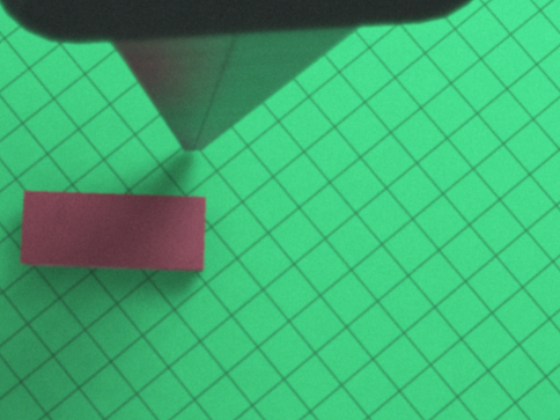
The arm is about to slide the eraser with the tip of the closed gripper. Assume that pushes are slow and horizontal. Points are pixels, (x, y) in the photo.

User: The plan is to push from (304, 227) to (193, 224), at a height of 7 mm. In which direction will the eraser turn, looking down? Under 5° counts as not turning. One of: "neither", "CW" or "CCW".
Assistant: neither
